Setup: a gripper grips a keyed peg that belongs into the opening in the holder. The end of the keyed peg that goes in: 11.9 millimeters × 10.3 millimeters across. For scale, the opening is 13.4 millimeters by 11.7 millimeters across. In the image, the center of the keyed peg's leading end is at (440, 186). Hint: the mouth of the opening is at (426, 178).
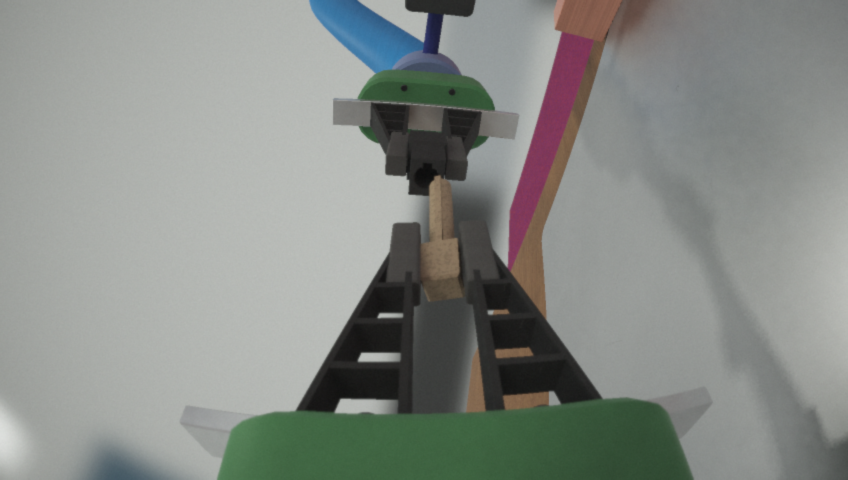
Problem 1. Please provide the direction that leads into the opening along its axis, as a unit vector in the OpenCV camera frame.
[-0.02, -0.58, 0.82]
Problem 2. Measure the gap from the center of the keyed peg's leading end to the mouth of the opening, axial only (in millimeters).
3.1 mm
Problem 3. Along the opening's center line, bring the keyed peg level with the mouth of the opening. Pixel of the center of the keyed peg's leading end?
(440, 183)
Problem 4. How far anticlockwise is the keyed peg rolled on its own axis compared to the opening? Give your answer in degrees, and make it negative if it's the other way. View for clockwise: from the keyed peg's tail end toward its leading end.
18
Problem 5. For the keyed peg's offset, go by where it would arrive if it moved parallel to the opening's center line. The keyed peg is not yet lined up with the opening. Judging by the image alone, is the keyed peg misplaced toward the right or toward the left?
Toward the right
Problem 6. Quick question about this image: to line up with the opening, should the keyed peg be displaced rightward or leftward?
It should be displaced leftward.
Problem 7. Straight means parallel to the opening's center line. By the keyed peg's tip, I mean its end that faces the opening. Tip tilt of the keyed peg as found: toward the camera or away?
As found, the tip is tilted 11° toward the camera.
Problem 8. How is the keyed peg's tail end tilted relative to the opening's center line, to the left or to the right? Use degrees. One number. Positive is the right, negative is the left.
-1
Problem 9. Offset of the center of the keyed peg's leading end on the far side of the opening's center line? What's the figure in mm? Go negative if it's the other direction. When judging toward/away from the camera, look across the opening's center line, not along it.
3.3
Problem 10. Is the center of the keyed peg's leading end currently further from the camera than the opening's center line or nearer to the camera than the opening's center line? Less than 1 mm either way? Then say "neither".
further
